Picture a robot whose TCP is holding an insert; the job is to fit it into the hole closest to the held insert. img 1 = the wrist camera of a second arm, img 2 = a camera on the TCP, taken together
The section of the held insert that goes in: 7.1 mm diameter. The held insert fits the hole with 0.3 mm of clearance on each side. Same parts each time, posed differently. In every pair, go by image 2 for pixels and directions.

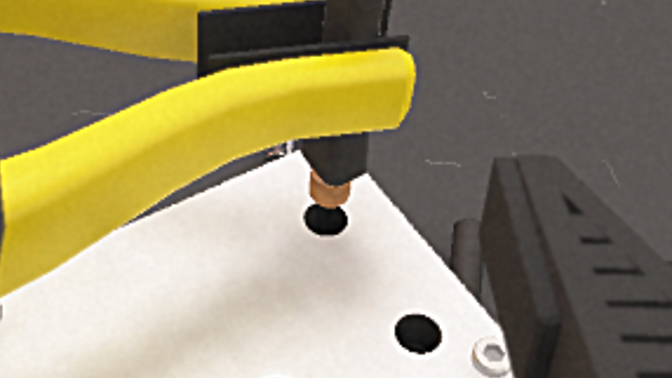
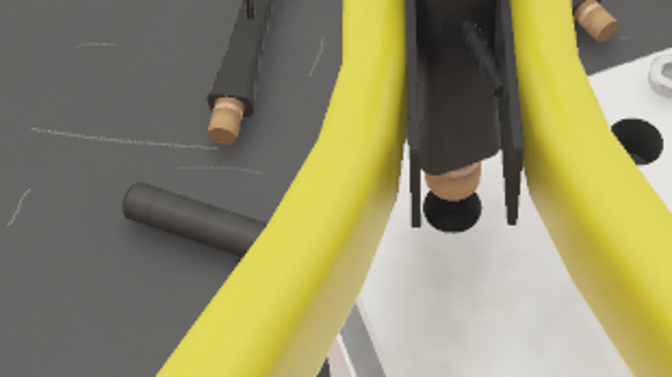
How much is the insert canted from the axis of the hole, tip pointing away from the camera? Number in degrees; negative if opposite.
0
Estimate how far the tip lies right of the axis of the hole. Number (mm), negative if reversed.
0.0
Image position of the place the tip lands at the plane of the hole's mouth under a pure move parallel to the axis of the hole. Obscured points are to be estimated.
(452, 207)

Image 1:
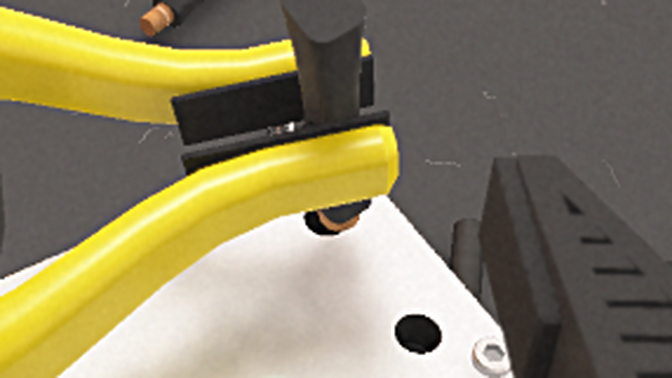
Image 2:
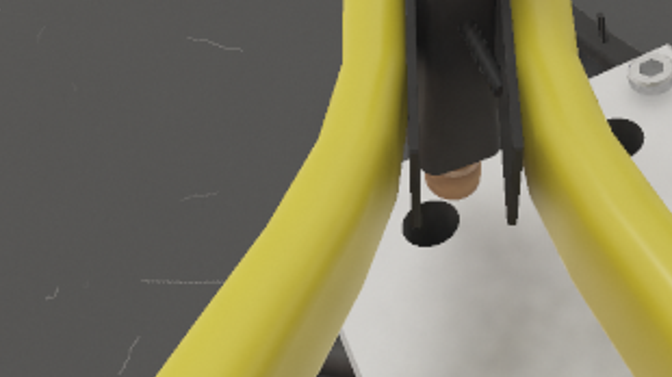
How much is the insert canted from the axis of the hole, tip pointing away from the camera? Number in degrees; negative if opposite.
13
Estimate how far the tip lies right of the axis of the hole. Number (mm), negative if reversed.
4.5
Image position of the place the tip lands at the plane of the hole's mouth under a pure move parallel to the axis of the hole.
(464, 213)
